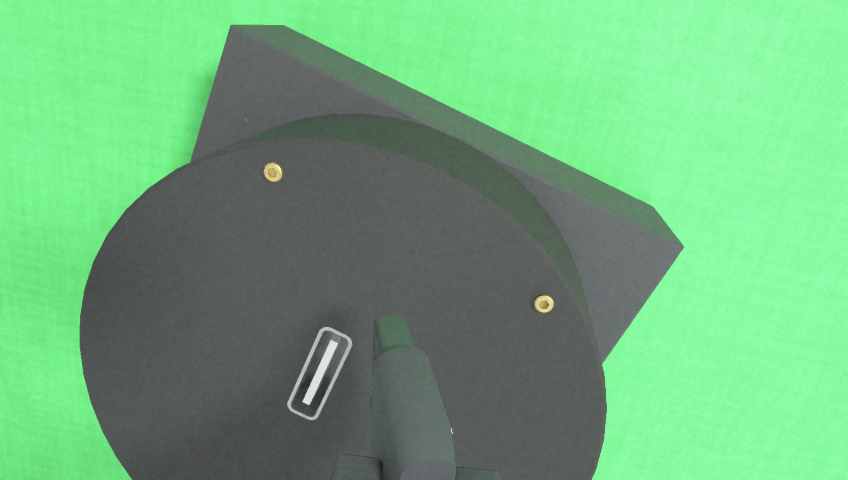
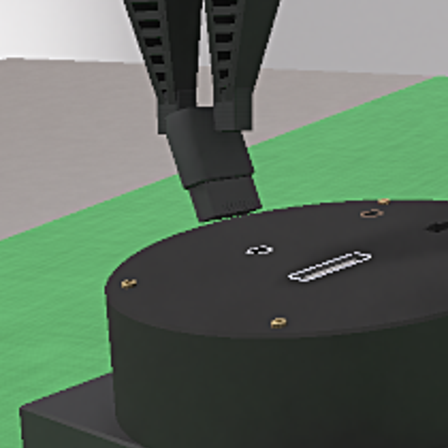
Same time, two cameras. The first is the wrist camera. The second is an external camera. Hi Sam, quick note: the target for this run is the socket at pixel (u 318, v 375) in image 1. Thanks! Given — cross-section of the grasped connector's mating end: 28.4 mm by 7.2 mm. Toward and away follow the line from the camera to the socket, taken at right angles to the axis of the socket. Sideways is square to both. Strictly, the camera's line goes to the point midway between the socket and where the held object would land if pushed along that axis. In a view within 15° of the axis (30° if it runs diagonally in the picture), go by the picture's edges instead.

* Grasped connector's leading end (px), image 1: (388,366)
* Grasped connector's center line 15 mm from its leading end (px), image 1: (400,418)
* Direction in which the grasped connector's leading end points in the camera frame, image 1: [-0.22, -0.51, 0.83]
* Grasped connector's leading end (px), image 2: (231,215)
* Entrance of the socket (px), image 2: (330,266)
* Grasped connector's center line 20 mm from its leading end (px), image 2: (212,157)
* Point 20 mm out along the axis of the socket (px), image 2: (327,208)
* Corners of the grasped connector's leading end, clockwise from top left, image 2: (197,224), (215,216), (264,207), (246,214)
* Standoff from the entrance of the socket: 22 mm
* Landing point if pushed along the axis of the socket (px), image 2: (236,282)
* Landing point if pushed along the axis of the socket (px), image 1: (406,318)
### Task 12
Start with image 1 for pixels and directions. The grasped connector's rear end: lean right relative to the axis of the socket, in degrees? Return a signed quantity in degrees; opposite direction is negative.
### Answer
24
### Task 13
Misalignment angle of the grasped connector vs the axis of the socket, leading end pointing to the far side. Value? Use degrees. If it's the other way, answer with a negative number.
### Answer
-2
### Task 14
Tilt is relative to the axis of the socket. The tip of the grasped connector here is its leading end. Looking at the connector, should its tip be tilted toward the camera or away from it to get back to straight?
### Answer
away
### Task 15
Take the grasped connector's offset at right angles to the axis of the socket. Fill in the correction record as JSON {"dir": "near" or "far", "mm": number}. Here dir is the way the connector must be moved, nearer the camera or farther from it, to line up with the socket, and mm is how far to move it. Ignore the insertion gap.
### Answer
{"dir": "far", "mm": 28}
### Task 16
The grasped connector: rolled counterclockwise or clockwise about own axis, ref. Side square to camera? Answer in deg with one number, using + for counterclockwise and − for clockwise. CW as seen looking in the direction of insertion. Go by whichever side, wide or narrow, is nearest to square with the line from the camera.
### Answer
-12
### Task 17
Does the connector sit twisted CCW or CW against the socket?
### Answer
It sits twisted 21° CCW.
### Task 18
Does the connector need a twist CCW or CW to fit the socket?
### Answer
It needs a 21° twist CW.
